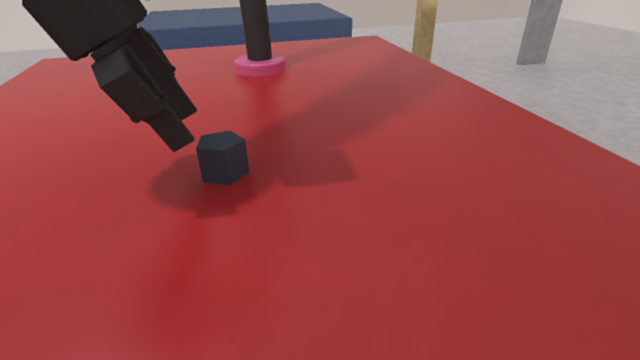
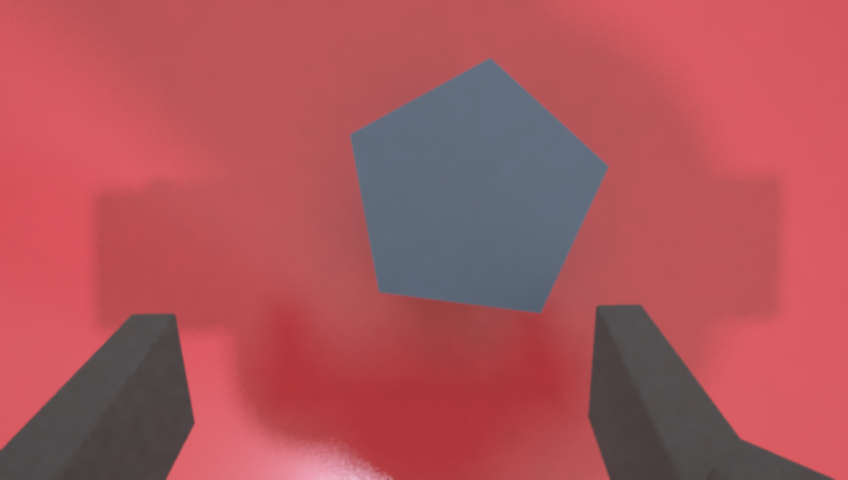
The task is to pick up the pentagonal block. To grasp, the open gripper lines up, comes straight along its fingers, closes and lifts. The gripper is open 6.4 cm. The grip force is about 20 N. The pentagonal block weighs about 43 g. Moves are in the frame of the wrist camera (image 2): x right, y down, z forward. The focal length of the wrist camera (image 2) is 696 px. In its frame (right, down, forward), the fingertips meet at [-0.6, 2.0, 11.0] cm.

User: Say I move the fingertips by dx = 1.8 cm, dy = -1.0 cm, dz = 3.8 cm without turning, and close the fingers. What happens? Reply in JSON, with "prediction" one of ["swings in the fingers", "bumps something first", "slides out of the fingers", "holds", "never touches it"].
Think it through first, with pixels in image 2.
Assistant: Open fingertips: [330, 290] and [632, 284]
Their height above the table: 0.7 cm
Way in: clear.
The fingers overlap it by 2.8 cm from their tips.
Width at the pads: 3.4 cm
Once gripped, the pads press on it about 20° from head-on.
Weight: about 43 g
Center of mass: [468, 203]
The pads can hold that.
Answer: {"prediction": "holds"}

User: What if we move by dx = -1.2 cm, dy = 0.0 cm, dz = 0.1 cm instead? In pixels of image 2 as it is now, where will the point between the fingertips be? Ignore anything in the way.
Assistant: [310, 366]

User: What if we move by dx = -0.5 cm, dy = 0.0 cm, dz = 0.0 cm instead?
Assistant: [355, 367]

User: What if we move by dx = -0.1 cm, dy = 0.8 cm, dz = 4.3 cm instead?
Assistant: [392, 369]

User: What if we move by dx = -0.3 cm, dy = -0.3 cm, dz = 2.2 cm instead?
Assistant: [379, 332]
